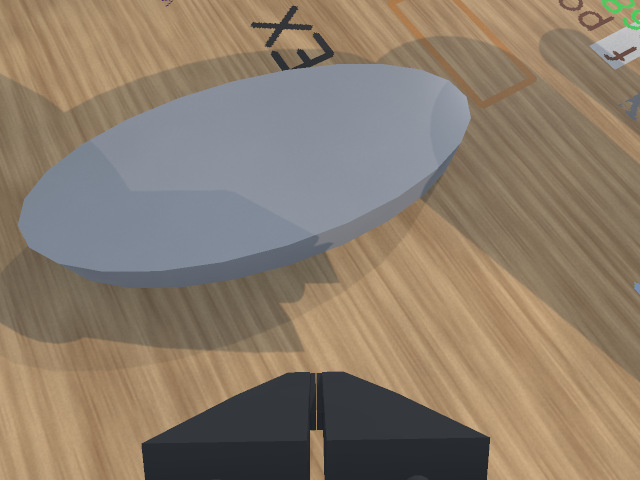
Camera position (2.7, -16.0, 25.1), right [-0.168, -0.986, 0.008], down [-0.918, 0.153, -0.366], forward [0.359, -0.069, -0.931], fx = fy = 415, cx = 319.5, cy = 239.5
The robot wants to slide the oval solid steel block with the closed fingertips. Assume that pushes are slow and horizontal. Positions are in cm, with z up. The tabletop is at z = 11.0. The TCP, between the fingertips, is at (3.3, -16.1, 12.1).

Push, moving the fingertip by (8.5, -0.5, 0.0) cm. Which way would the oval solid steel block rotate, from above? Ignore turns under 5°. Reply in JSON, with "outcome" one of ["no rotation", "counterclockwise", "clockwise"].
{"outcome": "counterclockwise"}

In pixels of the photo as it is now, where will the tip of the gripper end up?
(292, 141)

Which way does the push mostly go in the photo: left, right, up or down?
up

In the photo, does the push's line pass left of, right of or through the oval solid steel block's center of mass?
Right of it

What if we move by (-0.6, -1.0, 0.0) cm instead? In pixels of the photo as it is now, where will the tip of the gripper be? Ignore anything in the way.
(353, 396)
